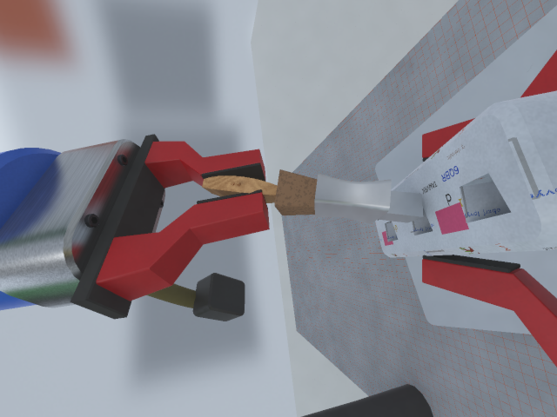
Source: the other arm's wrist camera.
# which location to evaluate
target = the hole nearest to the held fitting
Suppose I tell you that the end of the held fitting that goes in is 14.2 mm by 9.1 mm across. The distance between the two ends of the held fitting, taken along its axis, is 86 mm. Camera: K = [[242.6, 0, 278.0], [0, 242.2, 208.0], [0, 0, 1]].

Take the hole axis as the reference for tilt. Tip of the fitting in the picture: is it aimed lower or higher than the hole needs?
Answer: lower
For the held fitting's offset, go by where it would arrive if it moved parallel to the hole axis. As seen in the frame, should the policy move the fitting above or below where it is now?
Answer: Below
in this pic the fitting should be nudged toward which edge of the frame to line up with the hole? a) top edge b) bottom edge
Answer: b
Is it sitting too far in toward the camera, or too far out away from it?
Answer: Too far in toward the camera
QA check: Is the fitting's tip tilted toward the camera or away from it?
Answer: The tip is tilted 5° toward the camera.
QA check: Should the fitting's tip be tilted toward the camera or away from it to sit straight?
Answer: The tip should be tilted 5° away from the camera.
